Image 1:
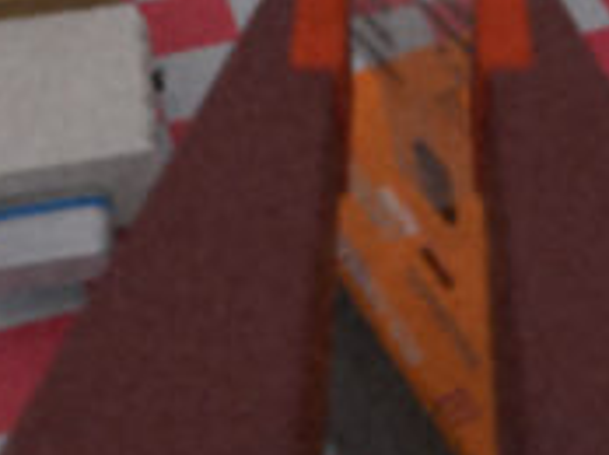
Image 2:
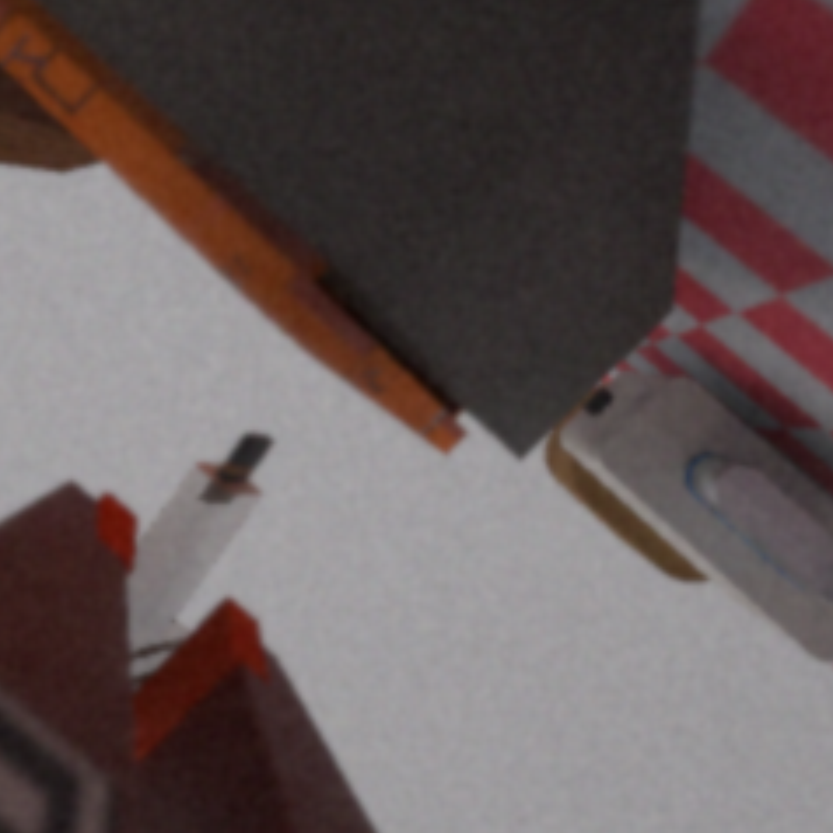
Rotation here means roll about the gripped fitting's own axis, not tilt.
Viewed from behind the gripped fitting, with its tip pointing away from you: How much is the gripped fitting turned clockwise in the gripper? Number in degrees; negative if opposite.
-29
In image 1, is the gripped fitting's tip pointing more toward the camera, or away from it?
away
